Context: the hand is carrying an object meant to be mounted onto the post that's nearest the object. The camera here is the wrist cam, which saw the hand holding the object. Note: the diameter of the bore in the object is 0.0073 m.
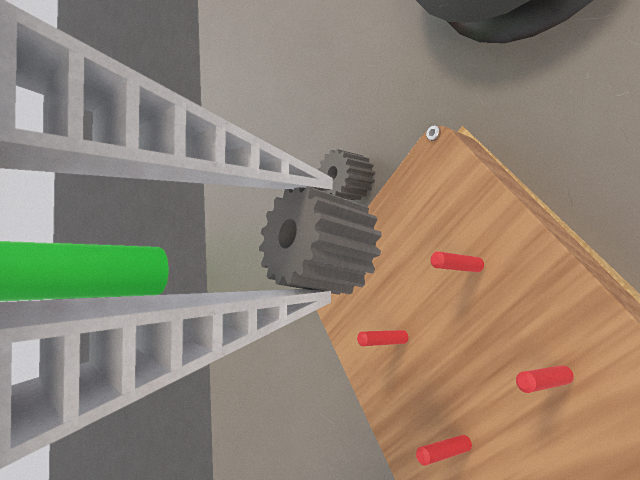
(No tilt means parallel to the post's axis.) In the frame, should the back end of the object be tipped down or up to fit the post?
down

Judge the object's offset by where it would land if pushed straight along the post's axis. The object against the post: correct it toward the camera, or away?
away

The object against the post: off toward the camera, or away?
toward the camera
